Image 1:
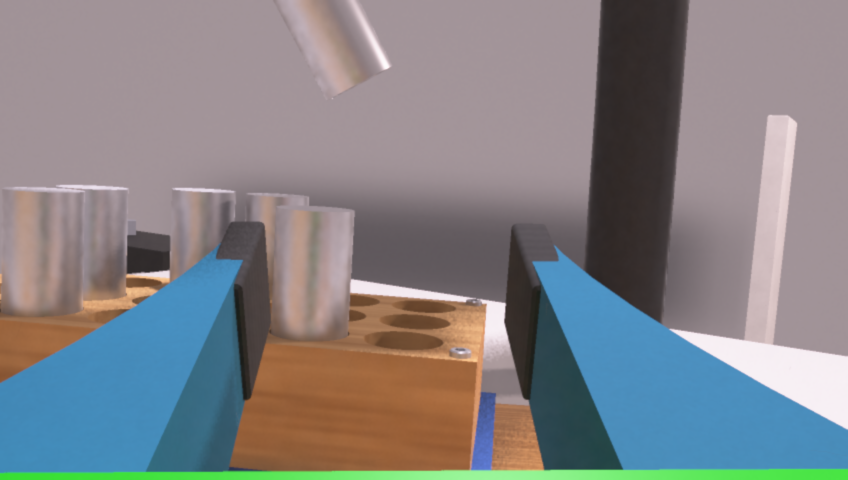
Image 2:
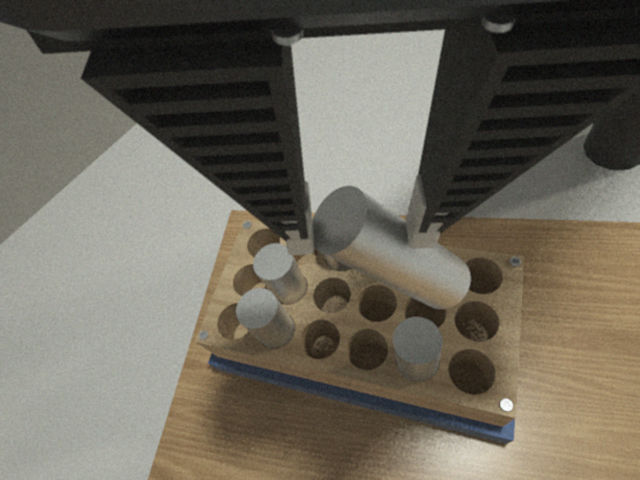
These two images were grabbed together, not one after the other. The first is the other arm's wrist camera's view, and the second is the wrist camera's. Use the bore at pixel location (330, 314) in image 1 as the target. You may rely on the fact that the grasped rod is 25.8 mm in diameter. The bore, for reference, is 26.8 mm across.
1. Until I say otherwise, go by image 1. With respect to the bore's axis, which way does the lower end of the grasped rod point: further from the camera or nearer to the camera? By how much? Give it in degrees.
further, 3 deg
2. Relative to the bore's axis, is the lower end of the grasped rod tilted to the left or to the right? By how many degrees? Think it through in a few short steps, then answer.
Lower end at (359, 83)
20 mm back along its center line: (331, 30)
If it were straight, that would be at (362, 24)
The difference has a component of 30.6 px to the left
At about 2.95 px/mm, that's 30.6 / 2.95 = 10.4 mm
Its tail end leans asin(10.4 / 20) = 31° that way, so its lower end points to the right
=> right, 31 deg
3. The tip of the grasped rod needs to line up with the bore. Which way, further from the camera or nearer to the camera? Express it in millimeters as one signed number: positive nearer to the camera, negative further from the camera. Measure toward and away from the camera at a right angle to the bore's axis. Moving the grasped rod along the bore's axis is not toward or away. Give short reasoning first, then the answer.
Image 1: lower end at (359, 83), bore at (330, 314)
Image 2: lower end at (443, 281), bore at (425, 311)
Let g be the gap along the axis, d the offset away from image 1's camera, and s the offset to the right in image 1
s ≈ 6.0 mm
In image 1 it looks 79.7 mm out along the axis: 0.98 g + 0.2 d = 79.7
In image 2 it looks 14.2 mm out along the axis: 0.35 g + 0.93 d + 0.09 s = 14.2
Solving: g = 84.8 mm, d = -17.2 mm
=> -17.2
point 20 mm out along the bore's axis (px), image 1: (333, 261)
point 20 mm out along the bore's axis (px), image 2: (425, 300)
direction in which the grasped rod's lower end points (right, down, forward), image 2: [0.68, 0.35, 0.64]
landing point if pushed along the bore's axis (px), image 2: (436, 336)
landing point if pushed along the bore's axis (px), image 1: (346, 324)
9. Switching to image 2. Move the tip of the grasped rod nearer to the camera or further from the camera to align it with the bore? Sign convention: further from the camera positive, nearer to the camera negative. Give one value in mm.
15.6
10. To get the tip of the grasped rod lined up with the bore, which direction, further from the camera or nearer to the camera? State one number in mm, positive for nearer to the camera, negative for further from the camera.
-15.6
